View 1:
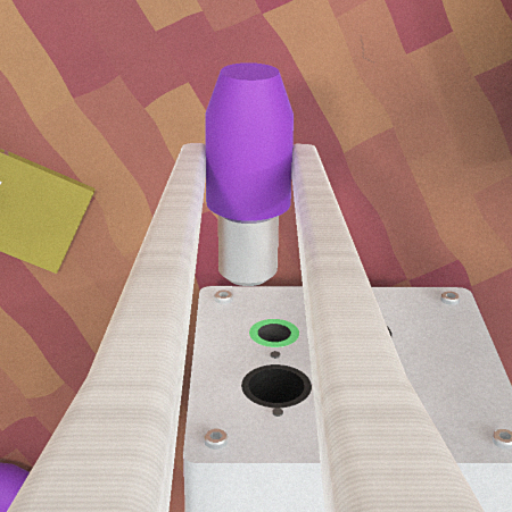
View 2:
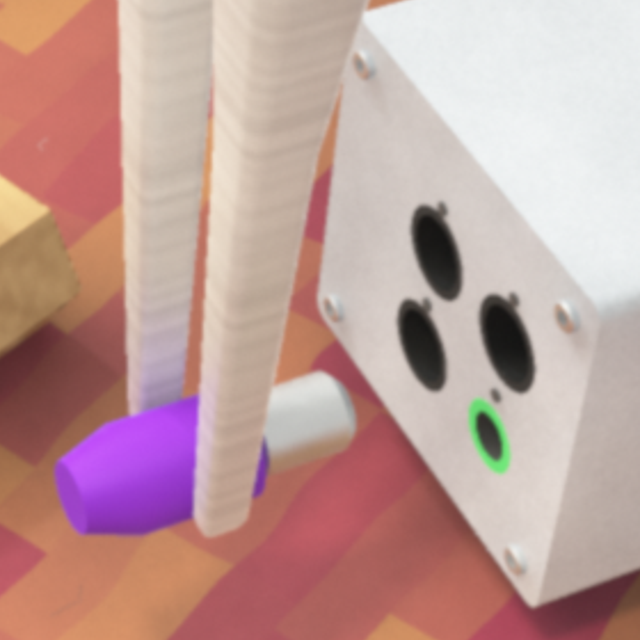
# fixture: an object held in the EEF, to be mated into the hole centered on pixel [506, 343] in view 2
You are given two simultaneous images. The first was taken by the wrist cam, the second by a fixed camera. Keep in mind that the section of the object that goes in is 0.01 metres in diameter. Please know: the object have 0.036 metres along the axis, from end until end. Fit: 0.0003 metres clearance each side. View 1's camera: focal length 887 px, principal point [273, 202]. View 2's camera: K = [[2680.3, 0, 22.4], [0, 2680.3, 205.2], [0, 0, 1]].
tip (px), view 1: [247, 275]
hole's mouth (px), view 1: [276, 385]
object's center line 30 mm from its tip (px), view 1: [249, 109]
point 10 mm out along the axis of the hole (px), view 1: [277, 341]
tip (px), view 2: [341, 407]
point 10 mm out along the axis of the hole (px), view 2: [438, 366]
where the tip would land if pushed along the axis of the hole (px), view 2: [536, 341]
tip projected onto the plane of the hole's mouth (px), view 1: [246, 405]
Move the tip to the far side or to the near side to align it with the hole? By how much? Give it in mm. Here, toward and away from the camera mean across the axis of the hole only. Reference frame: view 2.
far side, 8.1 mm
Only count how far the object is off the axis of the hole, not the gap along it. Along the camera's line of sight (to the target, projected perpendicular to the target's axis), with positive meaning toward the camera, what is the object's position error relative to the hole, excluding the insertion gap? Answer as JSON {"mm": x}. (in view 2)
{"mm": 8.1}
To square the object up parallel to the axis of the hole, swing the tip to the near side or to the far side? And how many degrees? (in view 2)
0°
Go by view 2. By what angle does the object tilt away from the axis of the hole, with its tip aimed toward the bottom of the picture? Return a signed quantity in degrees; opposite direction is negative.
0
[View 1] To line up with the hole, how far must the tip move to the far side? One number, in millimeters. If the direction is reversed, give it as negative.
+6.0
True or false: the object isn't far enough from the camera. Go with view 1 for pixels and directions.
True
